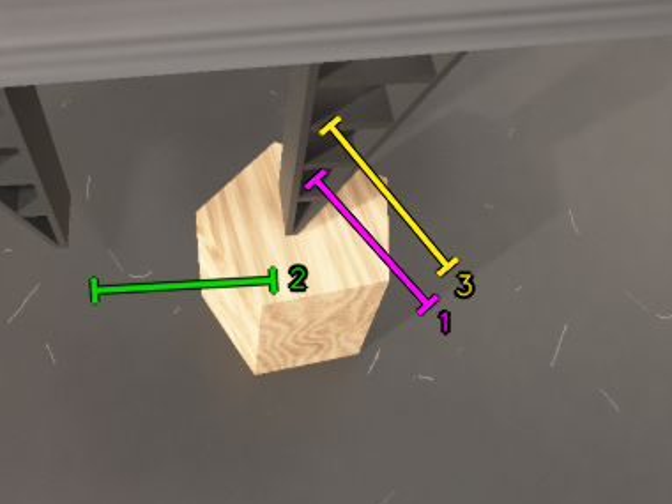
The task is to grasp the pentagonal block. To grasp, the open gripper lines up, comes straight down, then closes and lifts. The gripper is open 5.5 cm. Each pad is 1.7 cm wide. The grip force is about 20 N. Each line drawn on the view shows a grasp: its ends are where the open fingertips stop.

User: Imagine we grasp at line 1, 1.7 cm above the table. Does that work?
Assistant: No.
